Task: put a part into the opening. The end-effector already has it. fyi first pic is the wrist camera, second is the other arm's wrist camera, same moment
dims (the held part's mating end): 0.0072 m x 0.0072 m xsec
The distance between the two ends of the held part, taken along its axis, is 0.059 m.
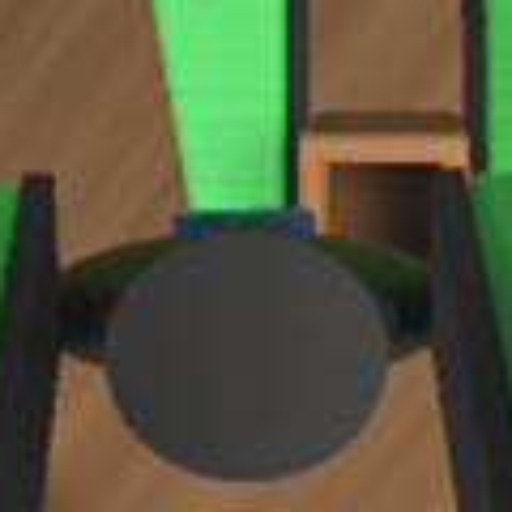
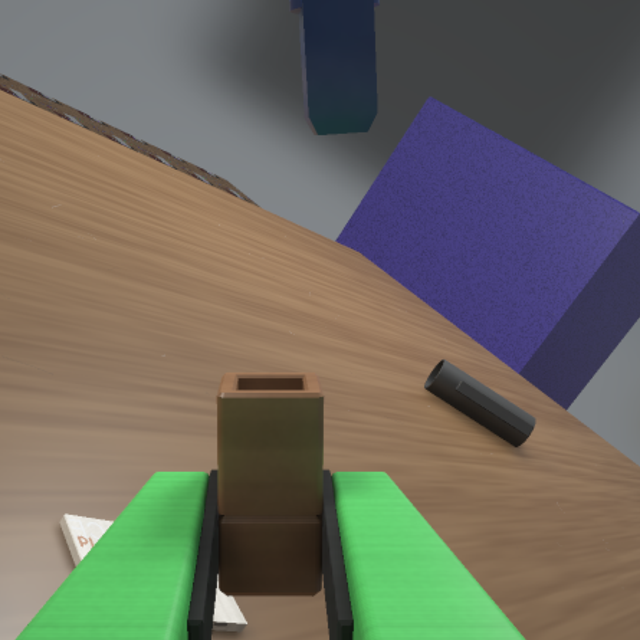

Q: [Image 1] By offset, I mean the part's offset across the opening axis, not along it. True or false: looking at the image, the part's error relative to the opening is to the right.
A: False

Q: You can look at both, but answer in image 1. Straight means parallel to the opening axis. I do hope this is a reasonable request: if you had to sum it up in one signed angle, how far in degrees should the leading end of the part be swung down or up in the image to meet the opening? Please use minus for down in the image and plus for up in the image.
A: +5°

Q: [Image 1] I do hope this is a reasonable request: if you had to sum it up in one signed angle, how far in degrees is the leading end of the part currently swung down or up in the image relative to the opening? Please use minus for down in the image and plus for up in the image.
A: -5°

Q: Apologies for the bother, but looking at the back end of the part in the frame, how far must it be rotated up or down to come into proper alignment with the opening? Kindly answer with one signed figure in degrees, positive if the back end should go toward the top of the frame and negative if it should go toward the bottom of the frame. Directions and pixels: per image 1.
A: -5°

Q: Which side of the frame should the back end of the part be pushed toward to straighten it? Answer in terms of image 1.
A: Left
